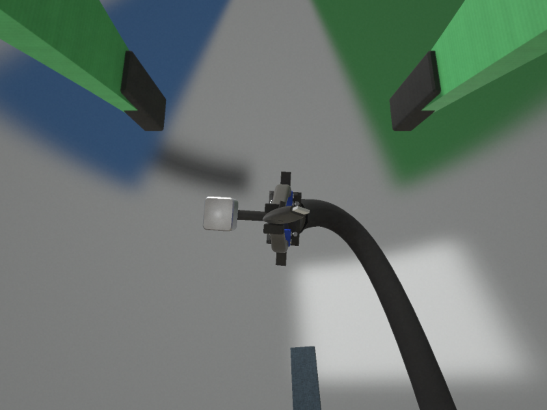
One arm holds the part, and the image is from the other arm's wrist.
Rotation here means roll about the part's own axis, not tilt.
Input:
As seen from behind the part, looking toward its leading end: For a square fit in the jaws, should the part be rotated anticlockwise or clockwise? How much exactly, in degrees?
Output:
Clockwise, 14°
